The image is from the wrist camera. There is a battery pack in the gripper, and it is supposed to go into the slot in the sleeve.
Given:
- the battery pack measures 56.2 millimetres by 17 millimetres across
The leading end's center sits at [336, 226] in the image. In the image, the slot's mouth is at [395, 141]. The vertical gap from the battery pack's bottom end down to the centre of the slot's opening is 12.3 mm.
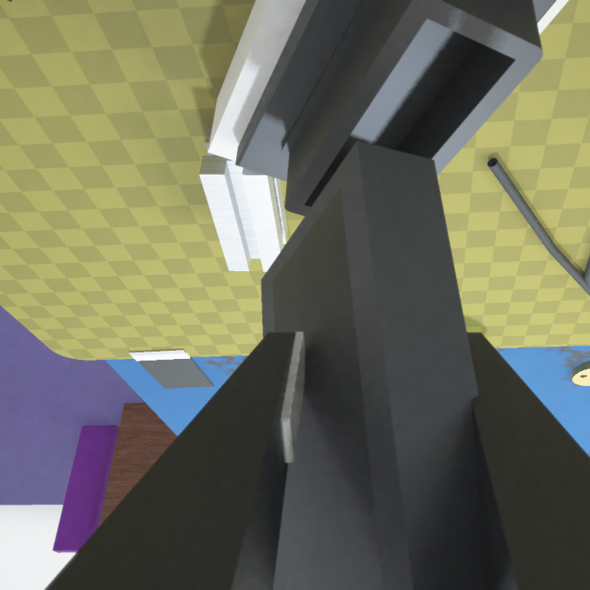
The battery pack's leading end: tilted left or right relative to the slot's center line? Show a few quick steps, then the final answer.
Leading end at [336, 226]
50 mm back along its center line: [358, 446]
If it were straight, that would be at [328, 443]
The difference has a component of 29.6 px right
At about 5.31 px/mm, that's 29.6 / 5.31 = 5.6 mm
Its rear end leans asin(5.6 / 50) = 6° that way, so its leading end points left
=> left
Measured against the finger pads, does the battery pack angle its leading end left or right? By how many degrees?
left, 6°
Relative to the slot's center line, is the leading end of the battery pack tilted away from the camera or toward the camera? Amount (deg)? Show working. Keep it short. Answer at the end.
If it were straight, the battery pack would be seen about 53° from end-on
It's seen about 57° from end-on
Its rear end leans 57 - 53 = 4° away from the camera, so its leading end points toward the camera
=> toward, 4°
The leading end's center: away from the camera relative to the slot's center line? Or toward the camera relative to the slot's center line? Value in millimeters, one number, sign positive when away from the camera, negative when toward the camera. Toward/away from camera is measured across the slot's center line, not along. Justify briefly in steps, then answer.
Leading end at [336, 226], slot at [395, 141]
Gap along the axis ≈ 12.3 mm
Pushed straight in, it lands at [338, 184]
Its miss has a component of 42.8 px away from the camera
Scale that way ≈ 3.02 px/mm
Offset = 42.8 / 3.02 = 14.2 mm
=> 14.2
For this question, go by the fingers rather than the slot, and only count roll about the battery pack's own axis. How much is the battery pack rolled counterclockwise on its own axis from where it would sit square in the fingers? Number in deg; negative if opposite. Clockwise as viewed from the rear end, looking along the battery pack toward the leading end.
-27
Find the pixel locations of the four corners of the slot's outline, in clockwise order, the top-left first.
[427, 18], [516, 59], [374, 226], [303, 205]
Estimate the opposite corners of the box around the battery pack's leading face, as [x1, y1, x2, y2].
[260, 139, 434, 287]
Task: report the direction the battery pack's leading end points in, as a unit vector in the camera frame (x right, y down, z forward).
[-0.11, -0.89, 0.45]
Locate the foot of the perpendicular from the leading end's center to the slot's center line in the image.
[396, 186]
